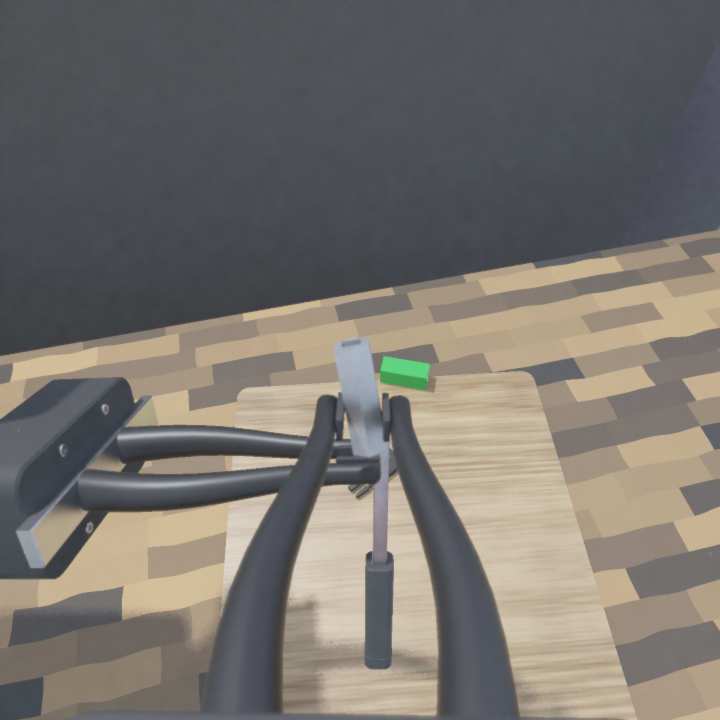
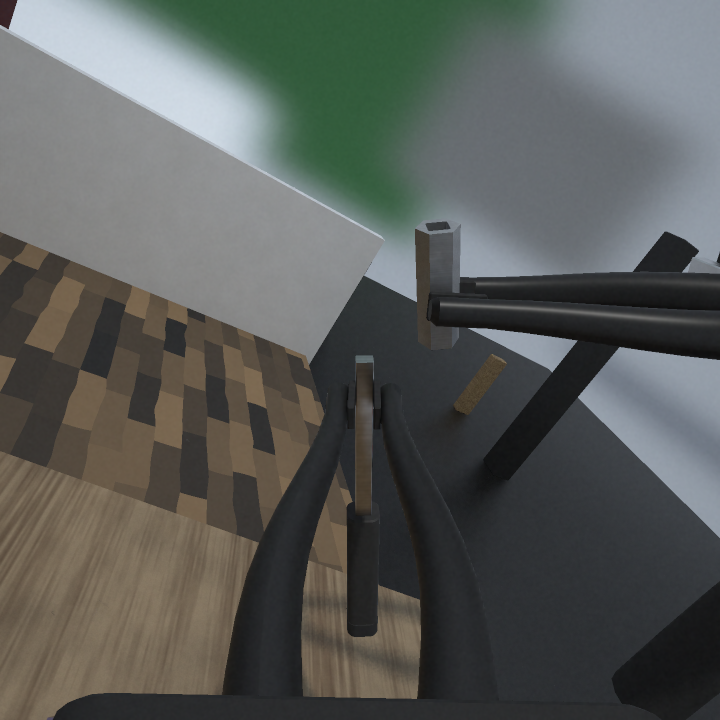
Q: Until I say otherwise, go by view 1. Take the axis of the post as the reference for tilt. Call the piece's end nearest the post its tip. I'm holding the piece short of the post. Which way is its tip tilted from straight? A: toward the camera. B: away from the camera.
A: A

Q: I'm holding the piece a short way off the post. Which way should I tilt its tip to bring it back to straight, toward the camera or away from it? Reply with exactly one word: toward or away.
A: away

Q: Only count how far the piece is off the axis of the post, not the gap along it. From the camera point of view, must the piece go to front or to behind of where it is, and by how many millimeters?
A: To behind, 25.0 mm

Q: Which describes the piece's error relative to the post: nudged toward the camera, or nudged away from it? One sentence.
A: It's nudged toward the camera.

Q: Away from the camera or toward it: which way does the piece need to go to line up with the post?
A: away

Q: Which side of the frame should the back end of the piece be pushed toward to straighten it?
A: Right

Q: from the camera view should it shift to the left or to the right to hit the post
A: to the right
